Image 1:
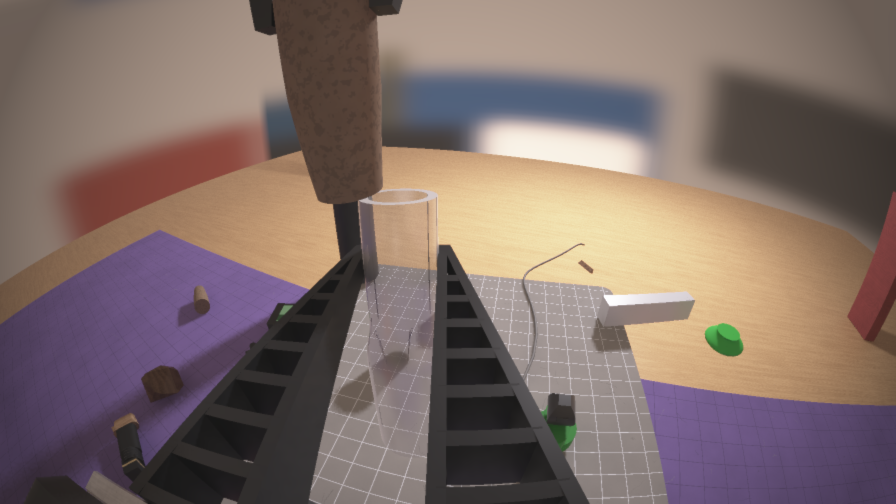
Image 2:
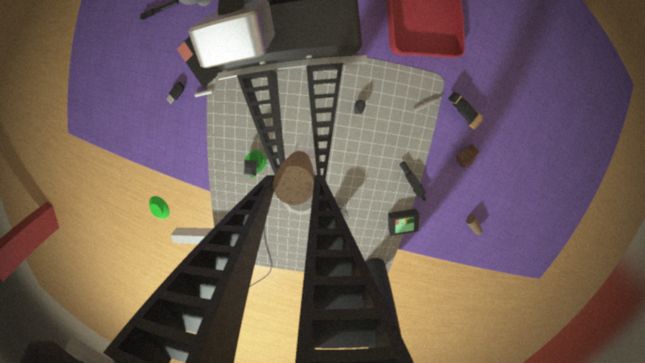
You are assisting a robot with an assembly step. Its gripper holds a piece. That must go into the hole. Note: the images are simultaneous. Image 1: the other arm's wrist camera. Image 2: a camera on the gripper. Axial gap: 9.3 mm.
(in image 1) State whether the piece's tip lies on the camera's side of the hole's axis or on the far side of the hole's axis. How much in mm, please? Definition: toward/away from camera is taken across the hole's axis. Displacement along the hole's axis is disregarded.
36.8 mm to the camera's side
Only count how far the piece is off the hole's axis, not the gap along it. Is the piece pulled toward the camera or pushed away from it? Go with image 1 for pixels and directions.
pulled
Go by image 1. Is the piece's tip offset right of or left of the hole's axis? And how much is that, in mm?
13.1 mm left
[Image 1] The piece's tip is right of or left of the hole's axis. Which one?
left
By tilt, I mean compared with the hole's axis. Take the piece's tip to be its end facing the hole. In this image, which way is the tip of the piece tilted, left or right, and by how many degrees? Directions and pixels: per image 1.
Right, 5 degrees
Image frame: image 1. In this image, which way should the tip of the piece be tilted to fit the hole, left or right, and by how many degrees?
Left, 5 degrees
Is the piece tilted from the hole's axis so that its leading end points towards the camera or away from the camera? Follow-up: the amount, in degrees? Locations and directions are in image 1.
9° away
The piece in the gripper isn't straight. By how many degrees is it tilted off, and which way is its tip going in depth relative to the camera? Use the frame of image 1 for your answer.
9°, tip away from the camera
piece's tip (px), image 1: [349, 190]
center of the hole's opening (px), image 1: [397, 195]
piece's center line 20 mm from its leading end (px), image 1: [335, 104]
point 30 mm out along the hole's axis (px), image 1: [395, 107]
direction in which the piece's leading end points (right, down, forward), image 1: [0.06, 0.85, 0.52]
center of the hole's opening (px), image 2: [300, 201]
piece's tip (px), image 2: [299, 161]
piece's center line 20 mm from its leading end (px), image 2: [297, 170]
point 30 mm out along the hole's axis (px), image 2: [296, 225]
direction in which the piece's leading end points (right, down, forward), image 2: [-0.03, -0.34, 0.94]
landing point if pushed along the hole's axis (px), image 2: [300, 156]
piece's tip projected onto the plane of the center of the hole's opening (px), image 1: [352, 229]
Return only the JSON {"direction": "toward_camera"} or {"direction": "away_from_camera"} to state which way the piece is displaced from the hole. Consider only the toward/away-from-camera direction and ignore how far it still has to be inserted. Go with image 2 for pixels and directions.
{"direction": "toward_camera"}
